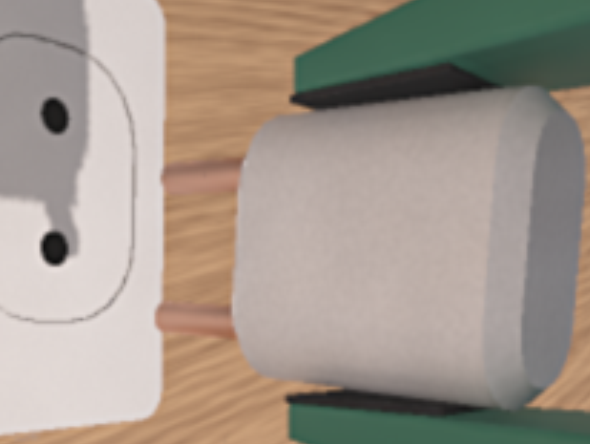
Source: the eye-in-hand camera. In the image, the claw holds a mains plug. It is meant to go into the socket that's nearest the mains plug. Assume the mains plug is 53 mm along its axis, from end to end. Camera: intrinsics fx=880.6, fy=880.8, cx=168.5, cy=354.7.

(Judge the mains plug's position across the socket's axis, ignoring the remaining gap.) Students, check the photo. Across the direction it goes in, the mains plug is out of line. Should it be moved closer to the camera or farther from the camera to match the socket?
Closer

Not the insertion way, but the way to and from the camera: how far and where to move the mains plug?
5.4 mm closer to the camera

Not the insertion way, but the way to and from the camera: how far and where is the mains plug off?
5.4 mm too far from the camera

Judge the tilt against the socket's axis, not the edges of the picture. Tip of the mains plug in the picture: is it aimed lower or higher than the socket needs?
higher

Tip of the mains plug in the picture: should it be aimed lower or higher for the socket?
lower

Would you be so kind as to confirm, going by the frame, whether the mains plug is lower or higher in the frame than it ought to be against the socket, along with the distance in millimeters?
Lower, 10.8 mm
